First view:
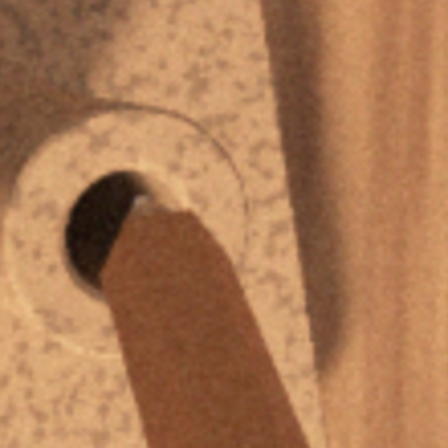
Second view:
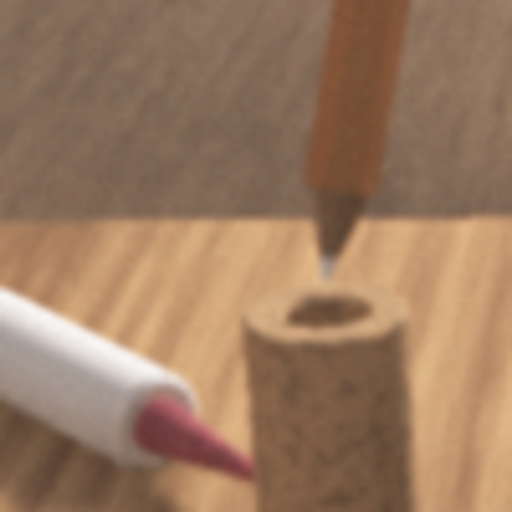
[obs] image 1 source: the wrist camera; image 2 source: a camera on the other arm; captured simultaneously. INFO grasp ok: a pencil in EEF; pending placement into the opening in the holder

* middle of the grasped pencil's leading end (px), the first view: (141, 202)
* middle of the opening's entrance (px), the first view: (129, 234)
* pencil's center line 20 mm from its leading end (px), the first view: (189, 337)
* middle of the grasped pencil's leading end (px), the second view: (324, 280)
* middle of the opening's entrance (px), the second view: (325, 311)
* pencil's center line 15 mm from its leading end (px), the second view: (348, 141)
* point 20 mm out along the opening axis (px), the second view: (313, 134)
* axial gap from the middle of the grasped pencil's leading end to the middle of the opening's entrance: 5 mm
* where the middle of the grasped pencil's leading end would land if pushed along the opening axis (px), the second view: (327, 320)
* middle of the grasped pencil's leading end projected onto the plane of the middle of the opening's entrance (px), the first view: (119, 195)

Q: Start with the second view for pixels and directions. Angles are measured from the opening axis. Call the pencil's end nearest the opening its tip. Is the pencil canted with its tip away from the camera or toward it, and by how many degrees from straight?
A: Tip toward the camera, 15°

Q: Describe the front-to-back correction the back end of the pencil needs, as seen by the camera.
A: Leaning toward the camera

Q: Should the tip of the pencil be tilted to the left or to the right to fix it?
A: The tip should be tilted to the right.

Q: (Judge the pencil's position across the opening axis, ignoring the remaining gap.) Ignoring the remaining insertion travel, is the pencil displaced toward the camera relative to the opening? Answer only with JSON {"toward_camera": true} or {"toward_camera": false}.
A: {"toward_camera": true}

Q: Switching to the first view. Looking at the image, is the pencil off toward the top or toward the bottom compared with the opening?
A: It's off toward the top of the image.

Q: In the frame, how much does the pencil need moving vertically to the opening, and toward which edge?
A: 2 mm, toward the bottom edge
